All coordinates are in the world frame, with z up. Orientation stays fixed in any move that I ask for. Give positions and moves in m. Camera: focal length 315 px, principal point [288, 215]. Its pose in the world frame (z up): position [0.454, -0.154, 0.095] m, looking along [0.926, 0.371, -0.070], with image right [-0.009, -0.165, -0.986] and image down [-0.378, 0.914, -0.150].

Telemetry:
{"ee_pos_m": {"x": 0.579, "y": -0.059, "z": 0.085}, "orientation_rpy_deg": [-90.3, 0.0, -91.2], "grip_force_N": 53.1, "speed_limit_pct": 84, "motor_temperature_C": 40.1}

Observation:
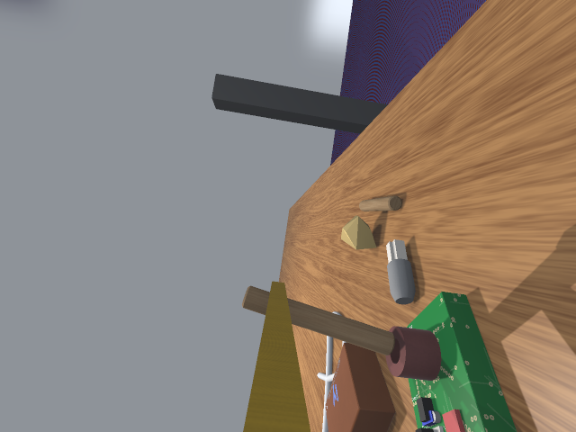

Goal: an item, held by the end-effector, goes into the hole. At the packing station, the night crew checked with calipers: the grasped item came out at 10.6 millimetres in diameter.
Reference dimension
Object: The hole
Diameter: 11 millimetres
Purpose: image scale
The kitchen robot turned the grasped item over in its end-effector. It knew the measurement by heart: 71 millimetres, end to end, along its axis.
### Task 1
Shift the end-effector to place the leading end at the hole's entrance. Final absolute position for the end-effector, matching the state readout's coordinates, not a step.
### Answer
{"x": 0.576, "y": -0.059, "z": 0.084}

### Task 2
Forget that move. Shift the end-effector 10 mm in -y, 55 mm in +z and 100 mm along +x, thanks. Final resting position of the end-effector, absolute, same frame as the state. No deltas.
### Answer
{"x": 0.679, "y": -0.069, "z": 0.140}

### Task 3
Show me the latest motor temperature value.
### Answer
40.1 C
